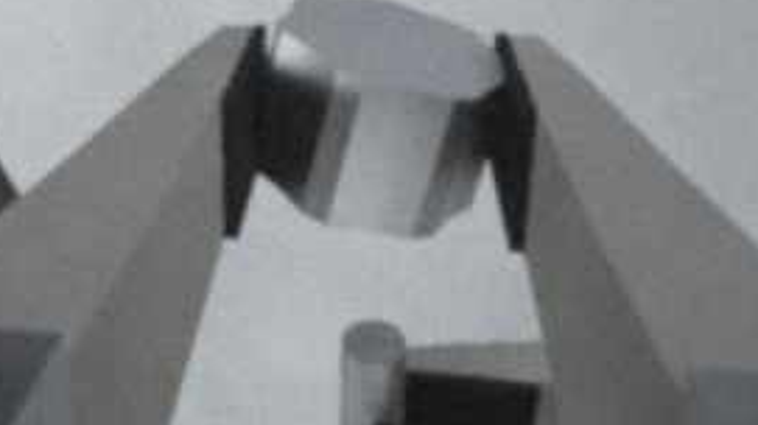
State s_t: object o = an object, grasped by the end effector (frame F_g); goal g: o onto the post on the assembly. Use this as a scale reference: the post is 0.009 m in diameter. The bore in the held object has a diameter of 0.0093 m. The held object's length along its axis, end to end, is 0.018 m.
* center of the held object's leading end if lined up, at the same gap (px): (380, 161)
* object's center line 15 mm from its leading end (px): (389, 60)
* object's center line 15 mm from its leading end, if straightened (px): (362, 56)
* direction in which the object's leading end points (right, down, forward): [-0.23, 0.92, 0.31]
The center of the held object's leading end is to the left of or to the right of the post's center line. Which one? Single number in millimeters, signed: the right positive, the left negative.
-3
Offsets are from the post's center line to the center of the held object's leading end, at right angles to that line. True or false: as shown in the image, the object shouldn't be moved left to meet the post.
True
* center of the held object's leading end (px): (359, 169)
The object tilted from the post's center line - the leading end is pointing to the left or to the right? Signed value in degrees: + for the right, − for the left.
-13
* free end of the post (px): (373, 341)
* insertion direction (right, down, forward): [-0.02, 0.95, 0.30]
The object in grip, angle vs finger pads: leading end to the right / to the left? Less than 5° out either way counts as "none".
left
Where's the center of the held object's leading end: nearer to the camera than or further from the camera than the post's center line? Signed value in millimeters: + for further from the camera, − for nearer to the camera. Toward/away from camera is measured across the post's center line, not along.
-2
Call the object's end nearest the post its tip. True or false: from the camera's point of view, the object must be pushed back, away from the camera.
True
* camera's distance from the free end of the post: 12.5 cm
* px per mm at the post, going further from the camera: 5.1
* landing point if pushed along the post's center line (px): (354, 351)
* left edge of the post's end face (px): (340, 340)
